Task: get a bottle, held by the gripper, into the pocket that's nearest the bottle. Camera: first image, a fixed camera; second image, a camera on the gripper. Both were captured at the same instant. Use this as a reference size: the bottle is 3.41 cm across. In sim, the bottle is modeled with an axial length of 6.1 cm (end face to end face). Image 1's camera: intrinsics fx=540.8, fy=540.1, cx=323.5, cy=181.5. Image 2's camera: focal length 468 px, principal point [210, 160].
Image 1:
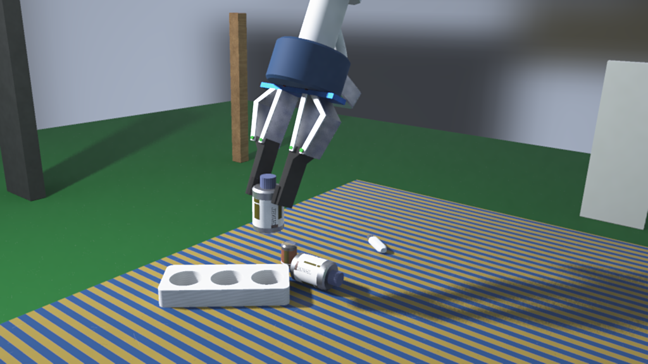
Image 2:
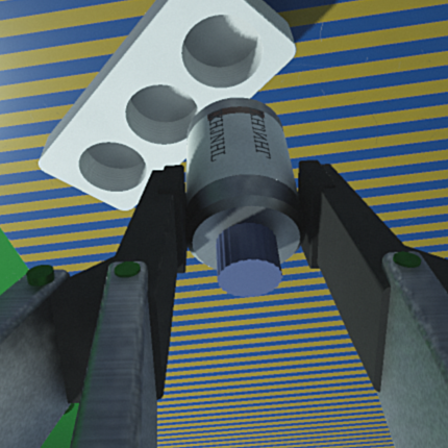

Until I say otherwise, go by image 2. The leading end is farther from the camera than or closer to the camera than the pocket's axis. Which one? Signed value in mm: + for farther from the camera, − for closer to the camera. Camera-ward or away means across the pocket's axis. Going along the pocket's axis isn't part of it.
-0.3
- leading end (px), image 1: [268, 228]
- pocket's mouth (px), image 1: [267, 277]
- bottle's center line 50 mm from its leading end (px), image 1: [268, 185]
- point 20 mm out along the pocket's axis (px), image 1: [267, 261]
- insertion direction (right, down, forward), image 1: [-0.03, 0.95, 0.30]
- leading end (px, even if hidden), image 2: [234, 133]
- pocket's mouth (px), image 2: [222, 53]
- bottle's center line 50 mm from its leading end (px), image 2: [246, 245]
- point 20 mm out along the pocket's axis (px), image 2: [224, 76]
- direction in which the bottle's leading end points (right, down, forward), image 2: [-0.03, -0.67, 0.74]
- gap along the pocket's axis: 59.8 mm
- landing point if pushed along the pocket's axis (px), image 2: [226, 52]
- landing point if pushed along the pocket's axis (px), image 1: [268, 277]
